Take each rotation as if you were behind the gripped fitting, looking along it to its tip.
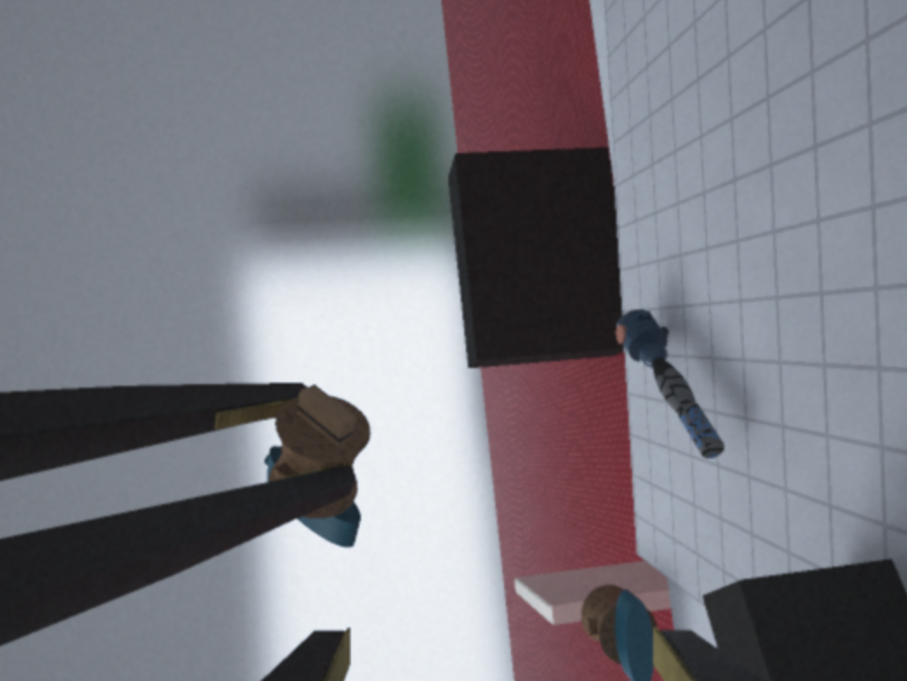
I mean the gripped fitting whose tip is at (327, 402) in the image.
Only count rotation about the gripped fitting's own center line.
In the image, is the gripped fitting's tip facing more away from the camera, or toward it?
Toward
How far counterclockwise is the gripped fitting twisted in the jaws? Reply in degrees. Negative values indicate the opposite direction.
-19.3
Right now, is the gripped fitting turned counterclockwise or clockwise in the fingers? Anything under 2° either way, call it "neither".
Clockwise
